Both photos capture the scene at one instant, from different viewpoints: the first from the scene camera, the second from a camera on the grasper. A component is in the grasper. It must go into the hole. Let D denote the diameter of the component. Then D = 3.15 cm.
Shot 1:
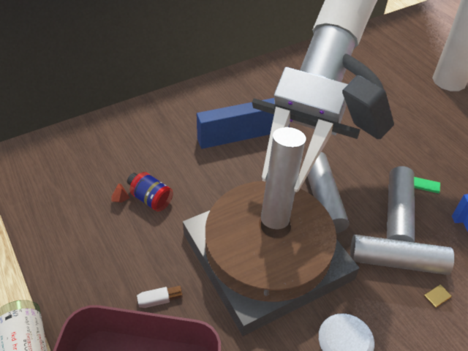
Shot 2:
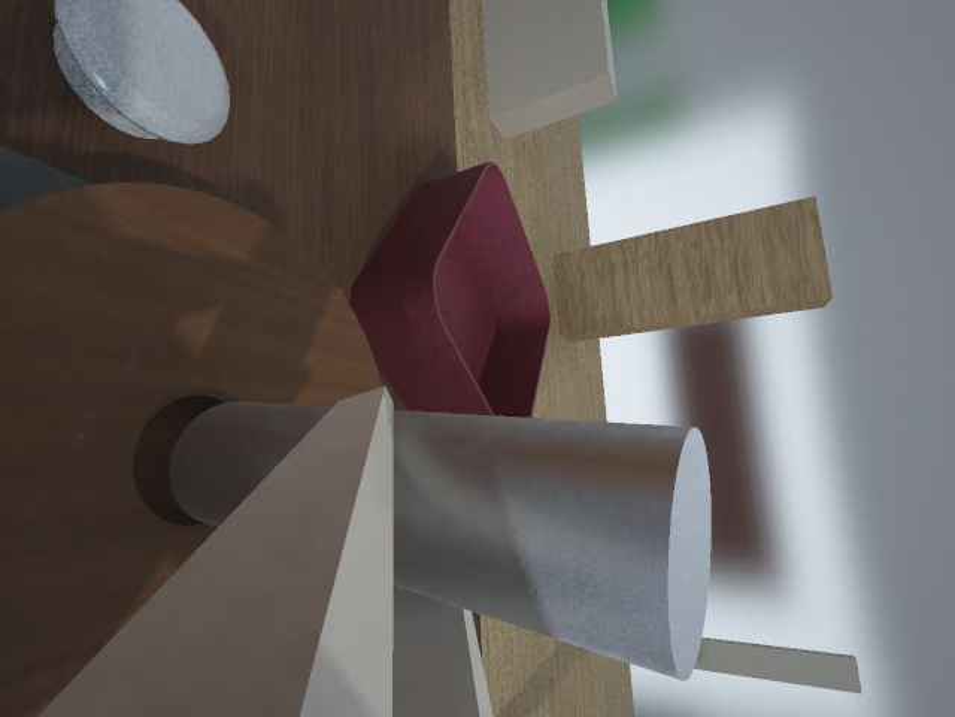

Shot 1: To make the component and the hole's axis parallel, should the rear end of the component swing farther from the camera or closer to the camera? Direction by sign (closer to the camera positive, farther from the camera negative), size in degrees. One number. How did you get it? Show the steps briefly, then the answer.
If it were straight, the component would be seen about 37° from end-on
It's seen about 47° from end-on
Its rear end leans 47 - 37 = 10° farther from the camera, so its tip points closer to the camera
Answer: +10

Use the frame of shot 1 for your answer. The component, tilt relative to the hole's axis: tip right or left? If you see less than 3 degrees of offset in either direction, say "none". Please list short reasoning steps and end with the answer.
Tip at x=275, y=218
50 mm back along its center line: x=281, y=184
If it were straight, that would be at x=279, y=189
The difference has a component of 0.8 px right
At about 0.97 px/mm, that's 0.8 / 0.97 = 0.8 mm
Its rear end leans asin(0.8 / 50) = 1° that way, so its tip points left
Answer: none

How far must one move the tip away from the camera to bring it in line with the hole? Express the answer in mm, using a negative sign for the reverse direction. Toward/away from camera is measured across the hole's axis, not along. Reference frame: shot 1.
-0.1

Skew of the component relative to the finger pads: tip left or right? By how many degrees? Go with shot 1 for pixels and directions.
right, 2 degrees
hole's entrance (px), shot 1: x=275, y=224
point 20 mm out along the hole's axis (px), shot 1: x=277, y=213
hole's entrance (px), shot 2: x=203, y=458
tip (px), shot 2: x=234, y=462
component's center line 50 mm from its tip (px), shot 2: x=371, y=487
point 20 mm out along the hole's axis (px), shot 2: x=255, y=456
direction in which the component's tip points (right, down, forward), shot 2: [-0.83, 0.01, 0.56]
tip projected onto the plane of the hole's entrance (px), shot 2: x=208, y=463
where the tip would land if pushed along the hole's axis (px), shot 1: x=274, y=224
